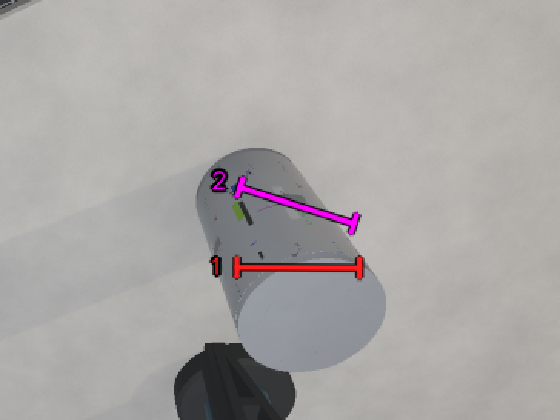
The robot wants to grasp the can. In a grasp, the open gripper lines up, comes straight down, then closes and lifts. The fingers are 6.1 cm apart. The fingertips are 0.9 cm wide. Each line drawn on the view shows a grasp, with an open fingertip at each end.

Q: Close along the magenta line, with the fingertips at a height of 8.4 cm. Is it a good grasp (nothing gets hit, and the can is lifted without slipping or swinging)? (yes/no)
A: no
